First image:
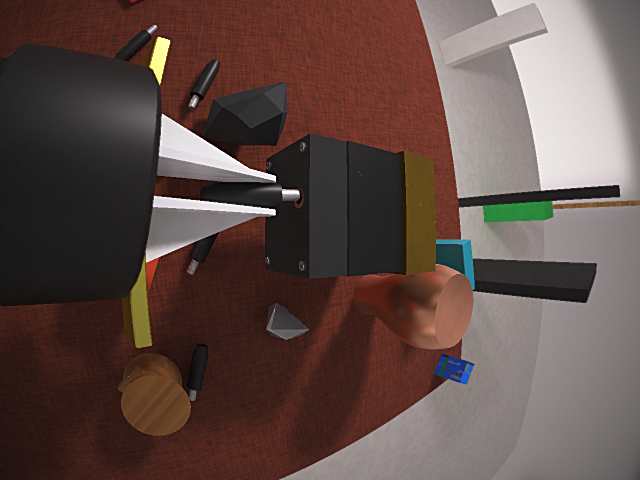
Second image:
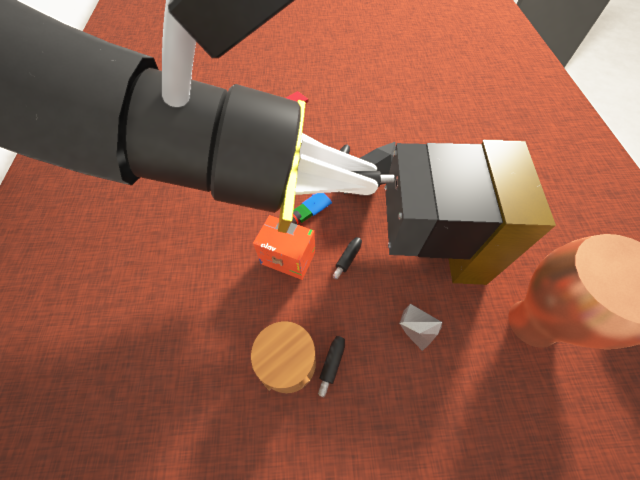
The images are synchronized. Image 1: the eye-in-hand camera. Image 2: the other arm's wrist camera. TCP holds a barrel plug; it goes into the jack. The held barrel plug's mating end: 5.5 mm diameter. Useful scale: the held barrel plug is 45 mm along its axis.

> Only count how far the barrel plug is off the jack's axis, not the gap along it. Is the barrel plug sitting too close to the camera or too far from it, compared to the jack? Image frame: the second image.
Too close
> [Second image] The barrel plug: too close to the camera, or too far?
Too close
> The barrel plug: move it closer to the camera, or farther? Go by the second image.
Farther
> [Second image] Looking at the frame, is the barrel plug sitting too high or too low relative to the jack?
Too high
